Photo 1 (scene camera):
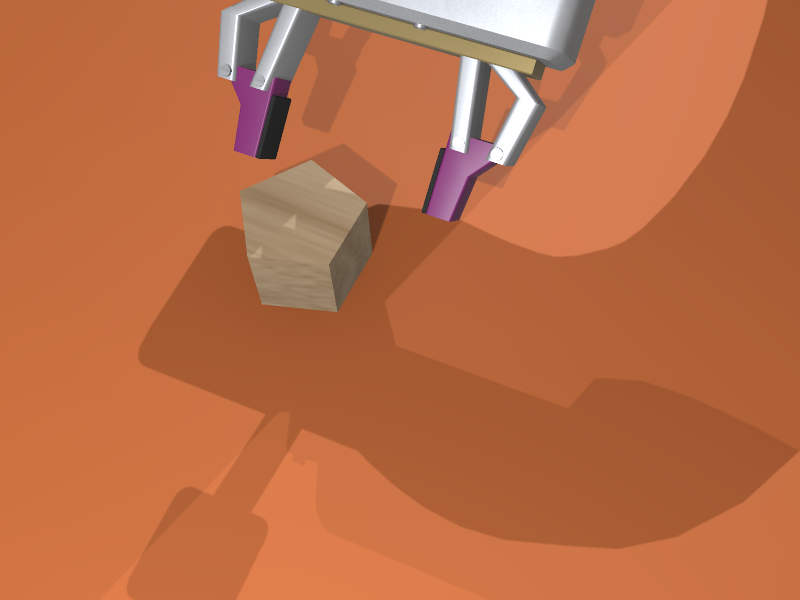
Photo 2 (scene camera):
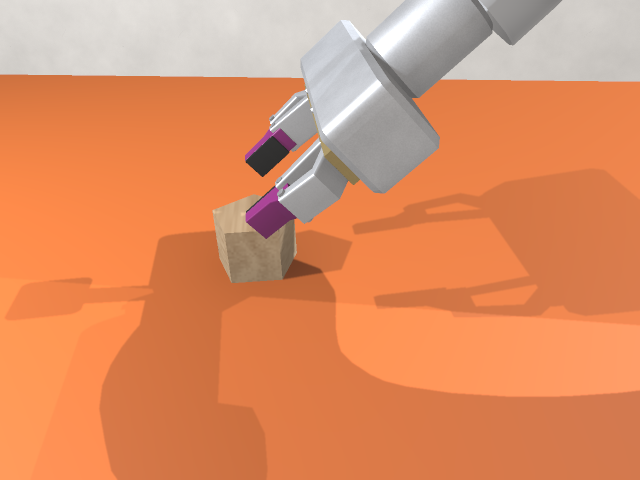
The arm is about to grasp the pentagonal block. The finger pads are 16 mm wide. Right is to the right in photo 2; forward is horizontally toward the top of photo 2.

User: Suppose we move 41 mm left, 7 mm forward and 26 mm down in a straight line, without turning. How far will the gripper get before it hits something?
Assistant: All the way
